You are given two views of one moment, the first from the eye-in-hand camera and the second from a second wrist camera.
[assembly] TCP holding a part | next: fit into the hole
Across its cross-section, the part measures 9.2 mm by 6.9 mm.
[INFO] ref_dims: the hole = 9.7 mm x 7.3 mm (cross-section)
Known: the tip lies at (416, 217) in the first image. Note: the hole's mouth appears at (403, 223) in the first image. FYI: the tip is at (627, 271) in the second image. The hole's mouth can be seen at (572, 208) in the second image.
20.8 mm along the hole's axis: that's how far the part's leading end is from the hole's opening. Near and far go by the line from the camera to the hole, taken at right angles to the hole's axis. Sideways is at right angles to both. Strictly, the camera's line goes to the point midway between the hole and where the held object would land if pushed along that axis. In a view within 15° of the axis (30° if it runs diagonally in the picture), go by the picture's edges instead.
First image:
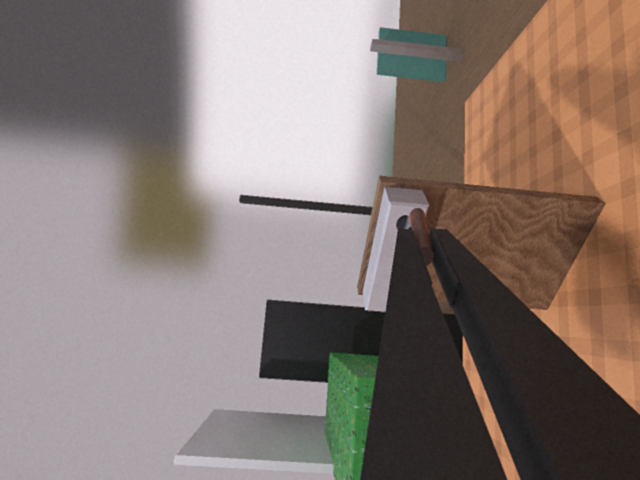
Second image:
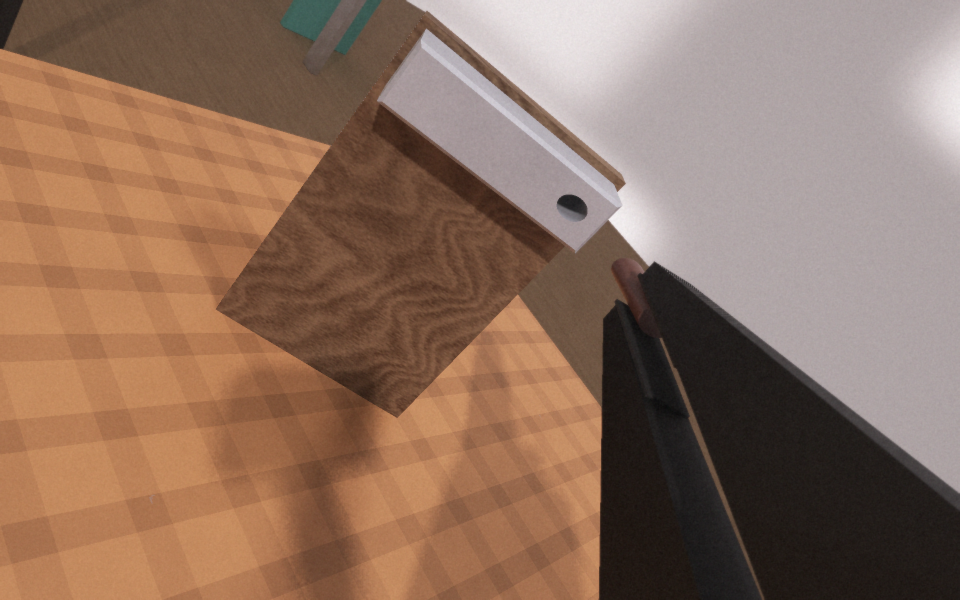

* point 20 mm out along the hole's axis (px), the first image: (411, 246)
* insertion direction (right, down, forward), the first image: [0.00, -0.55, 0.84]
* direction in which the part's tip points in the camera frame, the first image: [0.11, -0.55, 0.83]
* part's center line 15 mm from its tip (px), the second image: (641, 295)
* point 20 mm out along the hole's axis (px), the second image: (580, 239)
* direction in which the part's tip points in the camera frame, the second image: [-0.03, -0.43, 0.90]
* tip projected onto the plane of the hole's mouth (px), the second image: (614, 236)
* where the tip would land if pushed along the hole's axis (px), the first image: (408, 195)

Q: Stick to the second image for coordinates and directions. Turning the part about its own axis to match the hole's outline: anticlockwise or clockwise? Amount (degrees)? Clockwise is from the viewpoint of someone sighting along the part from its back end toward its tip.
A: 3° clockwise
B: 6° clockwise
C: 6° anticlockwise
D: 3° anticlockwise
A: B

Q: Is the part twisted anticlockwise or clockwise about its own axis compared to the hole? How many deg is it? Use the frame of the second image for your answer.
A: 6° anticlockwise

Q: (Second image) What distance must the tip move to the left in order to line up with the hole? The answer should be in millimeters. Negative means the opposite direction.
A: 9.1

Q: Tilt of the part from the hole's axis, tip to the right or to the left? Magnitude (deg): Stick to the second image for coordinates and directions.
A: 4° left

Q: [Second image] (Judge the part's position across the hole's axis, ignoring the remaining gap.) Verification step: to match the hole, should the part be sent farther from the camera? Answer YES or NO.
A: NO

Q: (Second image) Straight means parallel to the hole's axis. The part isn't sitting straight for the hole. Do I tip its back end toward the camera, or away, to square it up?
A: Away
